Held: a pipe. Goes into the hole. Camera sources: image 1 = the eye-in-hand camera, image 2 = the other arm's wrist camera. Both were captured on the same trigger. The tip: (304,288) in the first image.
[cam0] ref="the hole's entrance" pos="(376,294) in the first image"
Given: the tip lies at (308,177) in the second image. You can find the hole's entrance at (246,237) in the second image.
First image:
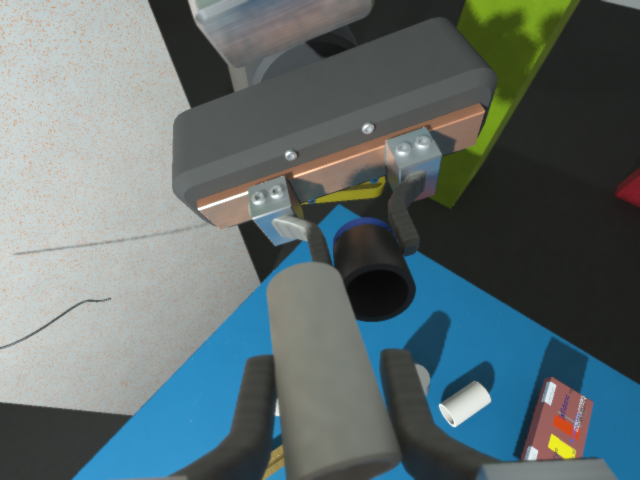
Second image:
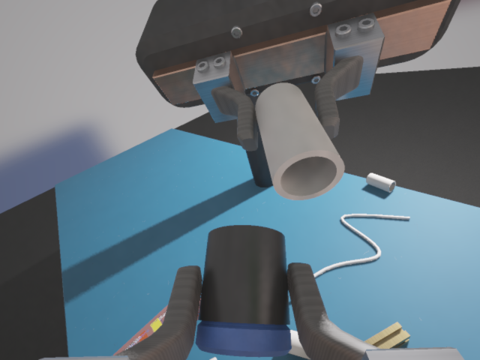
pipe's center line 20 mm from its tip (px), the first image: (319,351)
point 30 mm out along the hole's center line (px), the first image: (395,370)
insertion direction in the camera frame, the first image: [-0.02, -0.53, 0.85]
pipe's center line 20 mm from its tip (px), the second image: (292,139)
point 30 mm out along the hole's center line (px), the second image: (248,169)
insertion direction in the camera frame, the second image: [-0.04, 0.85, -0.52]
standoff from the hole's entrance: 13.2 mm
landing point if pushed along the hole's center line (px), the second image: (313,217)
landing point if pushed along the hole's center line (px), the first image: (305,261)

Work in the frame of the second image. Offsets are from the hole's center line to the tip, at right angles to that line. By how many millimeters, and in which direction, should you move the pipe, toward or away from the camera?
19.6 mm away from the camera

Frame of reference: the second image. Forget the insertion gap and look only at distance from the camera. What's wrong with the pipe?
Too close to the camera.

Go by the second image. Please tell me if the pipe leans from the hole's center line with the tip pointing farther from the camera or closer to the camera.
closer

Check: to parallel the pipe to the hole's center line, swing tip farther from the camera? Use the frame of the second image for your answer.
yes

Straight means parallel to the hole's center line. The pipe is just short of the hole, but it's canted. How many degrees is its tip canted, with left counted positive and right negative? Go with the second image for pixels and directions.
-9°

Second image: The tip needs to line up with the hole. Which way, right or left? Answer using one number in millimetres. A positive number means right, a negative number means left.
-21.6

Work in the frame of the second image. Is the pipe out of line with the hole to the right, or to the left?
right
